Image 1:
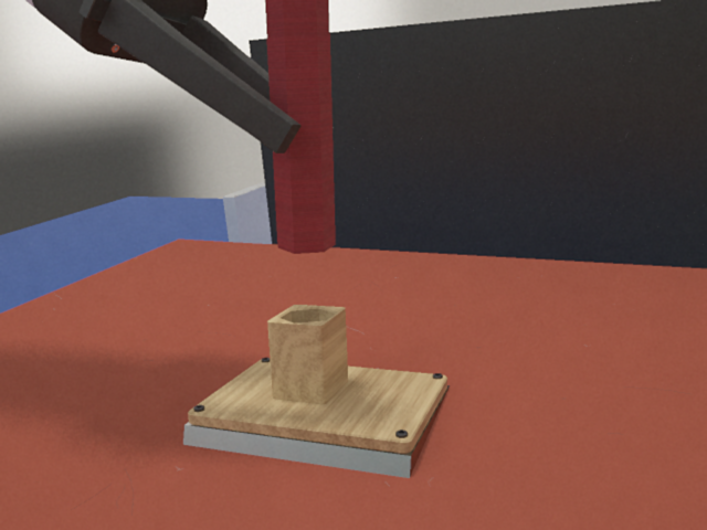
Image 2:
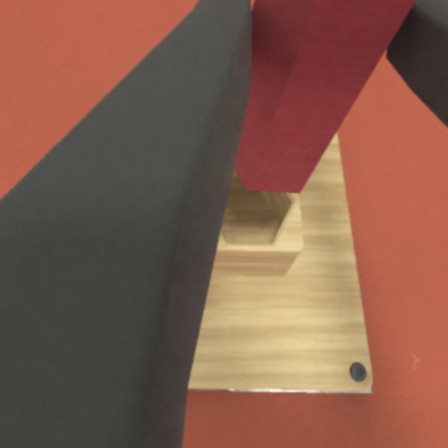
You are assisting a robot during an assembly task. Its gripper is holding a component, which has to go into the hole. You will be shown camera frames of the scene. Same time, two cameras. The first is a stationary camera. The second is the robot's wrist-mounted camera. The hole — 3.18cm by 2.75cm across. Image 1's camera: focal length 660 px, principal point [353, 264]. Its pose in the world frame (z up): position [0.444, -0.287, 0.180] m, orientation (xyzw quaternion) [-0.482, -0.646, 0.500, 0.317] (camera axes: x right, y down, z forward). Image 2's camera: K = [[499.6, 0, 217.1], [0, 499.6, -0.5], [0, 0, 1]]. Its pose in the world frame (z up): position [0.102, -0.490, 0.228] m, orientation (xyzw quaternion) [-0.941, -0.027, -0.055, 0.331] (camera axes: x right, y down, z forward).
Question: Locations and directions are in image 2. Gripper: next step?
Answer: Swing the component's rear end 4 deg left and 4 deg to the near side, pivoting on its tip. Move the component 3.3 mm left and 4.8 mm to the near side. Then slide it straight in.
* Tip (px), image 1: [306, 246]
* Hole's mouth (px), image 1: [307, 314]
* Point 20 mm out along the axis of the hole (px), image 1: [305, 279]
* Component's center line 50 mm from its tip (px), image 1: [303, 151]
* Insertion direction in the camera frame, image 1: [0.04, 0.98, 0.20]
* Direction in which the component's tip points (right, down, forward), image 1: [0.02, 0.95, 0.30]
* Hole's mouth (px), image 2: [248, 201]
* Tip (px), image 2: [271, 147]
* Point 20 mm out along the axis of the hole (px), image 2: [252, 182]
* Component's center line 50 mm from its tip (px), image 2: [311, 50]
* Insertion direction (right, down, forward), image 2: [-0.02, 0.63, 0.78]
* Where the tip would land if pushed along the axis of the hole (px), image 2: [260, 190]
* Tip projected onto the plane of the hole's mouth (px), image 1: [310, 317]
